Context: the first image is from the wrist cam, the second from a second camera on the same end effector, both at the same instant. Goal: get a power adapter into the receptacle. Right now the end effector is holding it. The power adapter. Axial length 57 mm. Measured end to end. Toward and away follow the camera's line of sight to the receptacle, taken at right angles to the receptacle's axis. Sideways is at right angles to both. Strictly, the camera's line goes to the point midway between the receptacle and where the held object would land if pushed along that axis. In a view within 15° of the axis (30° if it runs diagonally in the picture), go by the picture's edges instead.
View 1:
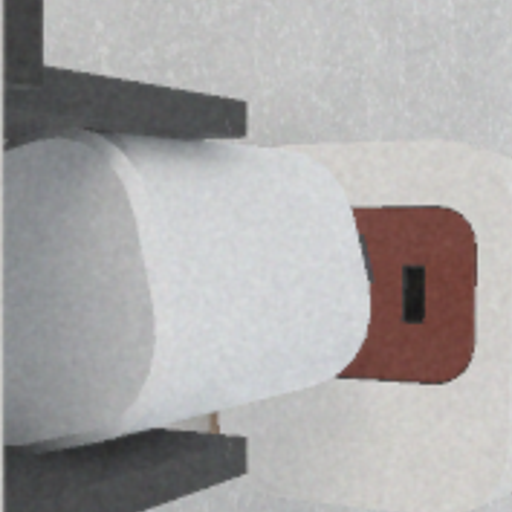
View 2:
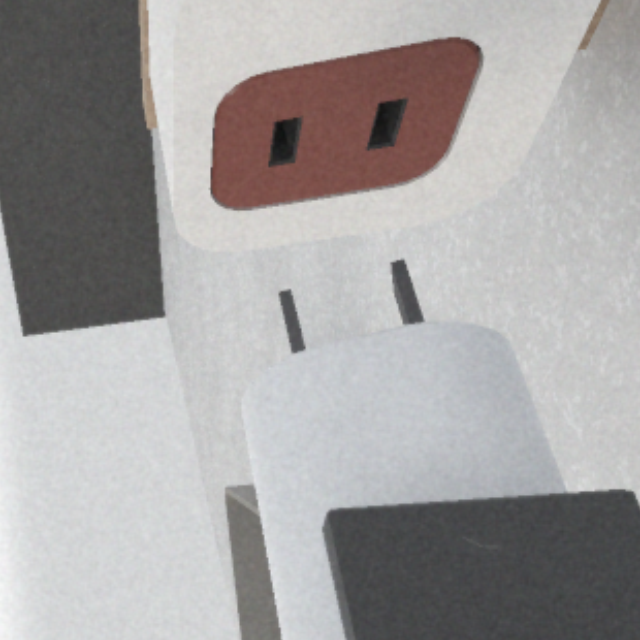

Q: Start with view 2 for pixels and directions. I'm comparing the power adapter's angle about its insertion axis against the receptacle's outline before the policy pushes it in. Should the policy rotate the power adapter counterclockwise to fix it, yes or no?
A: No.
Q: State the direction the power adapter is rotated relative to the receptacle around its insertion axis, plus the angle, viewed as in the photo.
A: counterclockwise, 14°
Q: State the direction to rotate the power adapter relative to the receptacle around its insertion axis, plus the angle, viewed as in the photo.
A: clockwise, 14°
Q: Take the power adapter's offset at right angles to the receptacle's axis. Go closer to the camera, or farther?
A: Closer.
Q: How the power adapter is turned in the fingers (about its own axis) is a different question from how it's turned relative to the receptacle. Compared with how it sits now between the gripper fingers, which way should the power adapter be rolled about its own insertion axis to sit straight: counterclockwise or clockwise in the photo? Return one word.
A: clockwise
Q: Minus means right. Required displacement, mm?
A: -4 mm
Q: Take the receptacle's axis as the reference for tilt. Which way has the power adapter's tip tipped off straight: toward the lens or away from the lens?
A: Away from the lens, by 4°.
